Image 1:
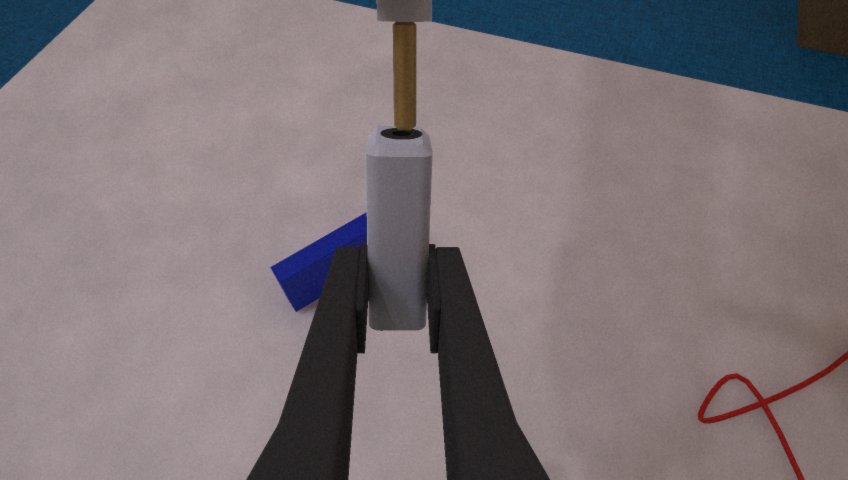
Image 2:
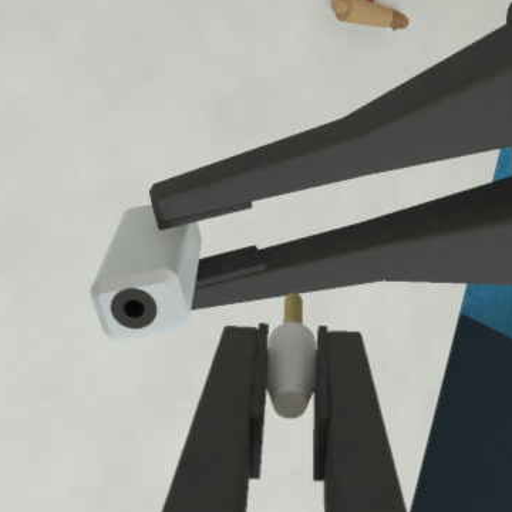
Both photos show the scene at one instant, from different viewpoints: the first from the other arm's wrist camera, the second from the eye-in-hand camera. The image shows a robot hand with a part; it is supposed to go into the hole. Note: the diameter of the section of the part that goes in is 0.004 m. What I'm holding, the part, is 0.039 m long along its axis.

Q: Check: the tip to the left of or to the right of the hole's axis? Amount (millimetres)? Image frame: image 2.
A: right, 34.6 mm
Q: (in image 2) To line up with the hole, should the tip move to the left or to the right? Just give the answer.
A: left
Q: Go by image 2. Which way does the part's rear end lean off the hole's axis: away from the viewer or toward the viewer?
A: away
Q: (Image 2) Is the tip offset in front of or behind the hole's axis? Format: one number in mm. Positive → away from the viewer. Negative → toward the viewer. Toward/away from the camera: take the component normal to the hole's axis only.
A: -12.2
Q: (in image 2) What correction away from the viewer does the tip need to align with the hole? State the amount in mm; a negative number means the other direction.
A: 12.2
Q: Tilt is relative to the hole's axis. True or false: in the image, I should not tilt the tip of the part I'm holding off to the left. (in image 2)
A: False
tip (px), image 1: [405, 128]
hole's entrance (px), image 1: [401, 133]
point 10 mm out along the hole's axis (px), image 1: [401, 92]
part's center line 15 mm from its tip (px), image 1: [404, 40]
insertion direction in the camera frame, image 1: [-0.03, 0.89, 0.45]
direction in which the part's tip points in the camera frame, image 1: [-0.01, 0.92, 0.39]
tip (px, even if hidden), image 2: [293, 300]
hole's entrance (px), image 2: [133, 308]
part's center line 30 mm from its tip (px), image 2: [291, 375]
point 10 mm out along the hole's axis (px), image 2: [127, 329]
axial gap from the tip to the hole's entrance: 11.3 mm
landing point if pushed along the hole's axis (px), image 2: [291, 278]
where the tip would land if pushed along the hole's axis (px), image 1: [404, 187]
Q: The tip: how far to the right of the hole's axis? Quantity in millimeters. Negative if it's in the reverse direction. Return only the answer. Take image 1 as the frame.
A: 0.8
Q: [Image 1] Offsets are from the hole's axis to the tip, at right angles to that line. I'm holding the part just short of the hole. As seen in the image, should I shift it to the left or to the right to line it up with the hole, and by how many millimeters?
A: To the left, 0.8 mm
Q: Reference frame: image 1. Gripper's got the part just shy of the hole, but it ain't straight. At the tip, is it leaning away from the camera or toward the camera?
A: Toward
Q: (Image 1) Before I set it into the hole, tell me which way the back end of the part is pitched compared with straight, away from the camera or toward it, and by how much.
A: Away from the camera by 4°
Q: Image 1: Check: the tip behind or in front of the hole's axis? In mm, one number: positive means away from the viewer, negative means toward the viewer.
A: -36.7
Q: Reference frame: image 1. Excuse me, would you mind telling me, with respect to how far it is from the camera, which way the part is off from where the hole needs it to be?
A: Too near the camera
